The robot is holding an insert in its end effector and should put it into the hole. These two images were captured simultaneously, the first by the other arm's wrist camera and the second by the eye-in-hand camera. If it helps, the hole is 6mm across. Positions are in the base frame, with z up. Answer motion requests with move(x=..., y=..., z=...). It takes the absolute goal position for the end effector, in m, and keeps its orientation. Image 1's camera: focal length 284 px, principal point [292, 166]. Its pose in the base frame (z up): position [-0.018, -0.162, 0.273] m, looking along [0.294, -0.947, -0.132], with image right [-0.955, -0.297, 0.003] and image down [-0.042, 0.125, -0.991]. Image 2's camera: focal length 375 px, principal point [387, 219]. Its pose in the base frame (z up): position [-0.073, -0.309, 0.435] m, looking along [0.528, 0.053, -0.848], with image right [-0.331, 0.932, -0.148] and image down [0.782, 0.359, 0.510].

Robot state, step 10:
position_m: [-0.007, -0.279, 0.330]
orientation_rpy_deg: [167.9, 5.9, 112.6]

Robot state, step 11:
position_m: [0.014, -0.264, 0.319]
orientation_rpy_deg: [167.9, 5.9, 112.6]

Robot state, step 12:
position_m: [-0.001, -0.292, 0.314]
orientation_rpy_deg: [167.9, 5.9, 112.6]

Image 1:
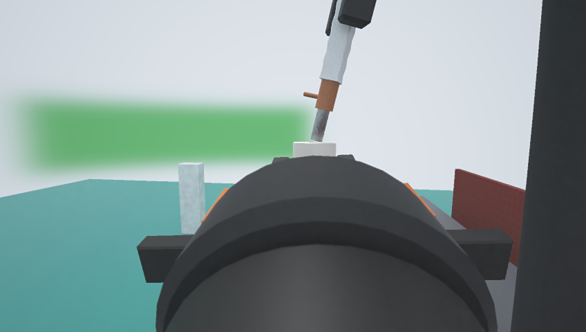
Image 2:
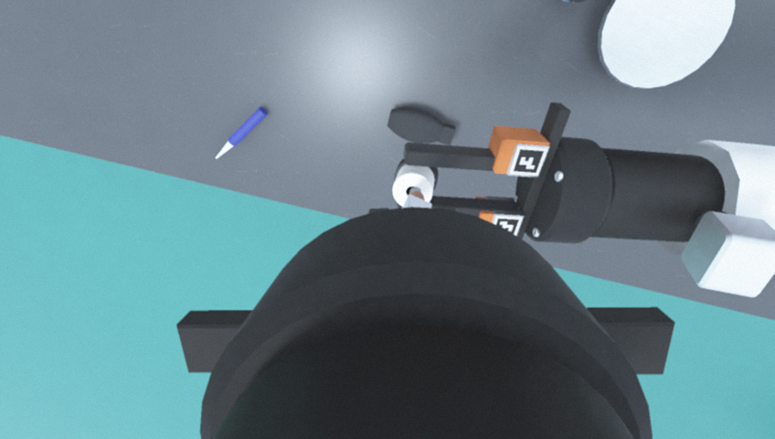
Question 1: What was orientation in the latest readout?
[167.9, 5.9, 112.6]
